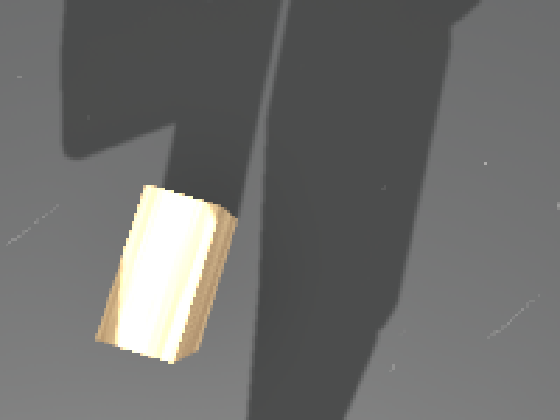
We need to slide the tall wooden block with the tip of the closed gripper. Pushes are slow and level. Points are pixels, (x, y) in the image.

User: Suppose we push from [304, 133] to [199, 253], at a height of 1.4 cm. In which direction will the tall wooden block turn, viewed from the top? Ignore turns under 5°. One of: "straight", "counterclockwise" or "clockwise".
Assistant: straight
